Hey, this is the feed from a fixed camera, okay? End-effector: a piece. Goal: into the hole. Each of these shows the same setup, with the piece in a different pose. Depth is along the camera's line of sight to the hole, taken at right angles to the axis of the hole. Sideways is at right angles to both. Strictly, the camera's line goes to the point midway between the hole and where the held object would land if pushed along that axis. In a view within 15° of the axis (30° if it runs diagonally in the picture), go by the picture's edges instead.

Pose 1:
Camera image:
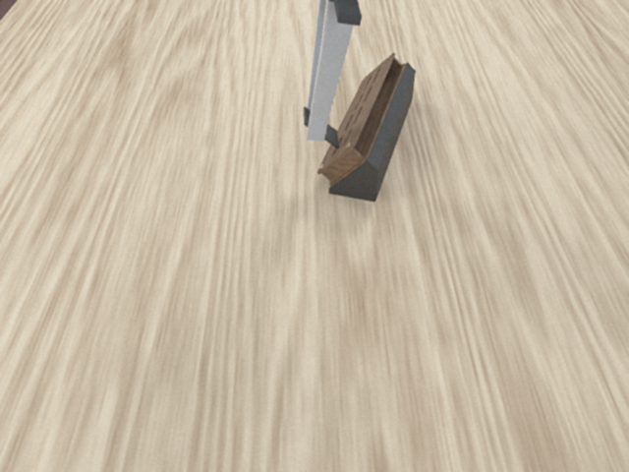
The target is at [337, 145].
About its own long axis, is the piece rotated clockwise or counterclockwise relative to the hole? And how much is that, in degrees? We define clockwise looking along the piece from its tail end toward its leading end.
counterclockwise, 15 deg
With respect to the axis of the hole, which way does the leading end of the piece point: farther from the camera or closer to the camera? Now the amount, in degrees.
farther, 11 deg

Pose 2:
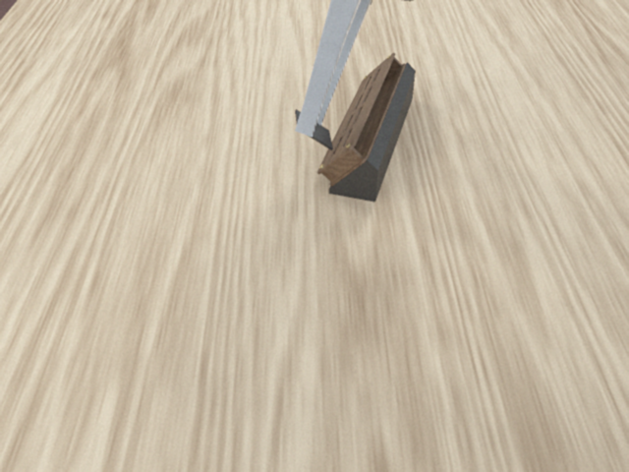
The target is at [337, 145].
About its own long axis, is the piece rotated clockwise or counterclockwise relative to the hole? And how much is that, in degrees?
counterclockwise, 14 deg
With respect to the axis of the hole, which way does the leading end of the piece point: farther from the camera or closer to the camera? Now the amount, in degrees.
farther, 15 deg

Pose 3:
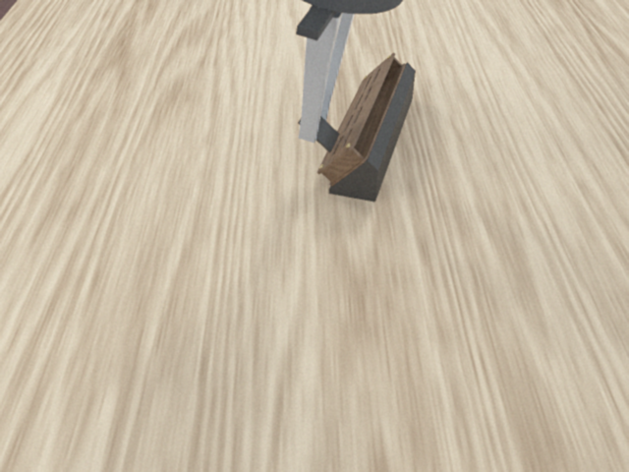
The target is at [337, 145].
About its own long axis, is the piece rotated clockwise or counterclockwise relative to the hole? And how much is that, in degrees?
0 deg
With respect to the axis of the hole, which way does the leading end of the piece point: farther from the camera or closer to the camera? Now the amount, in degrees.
0 deg

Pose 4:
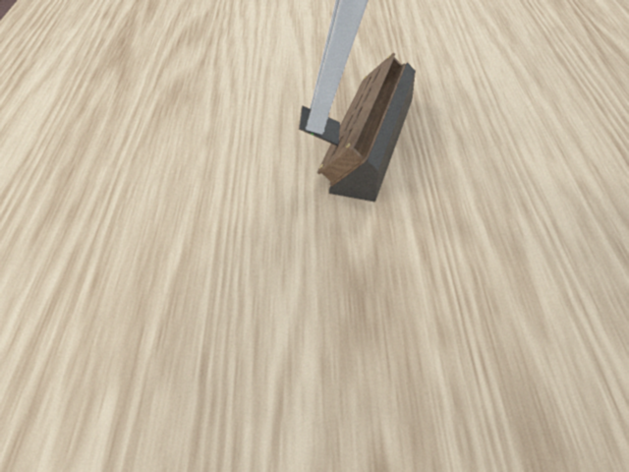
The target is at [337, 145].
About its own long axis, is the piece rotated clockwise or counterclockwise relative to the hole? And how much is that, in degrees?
clockwise, 1 deg
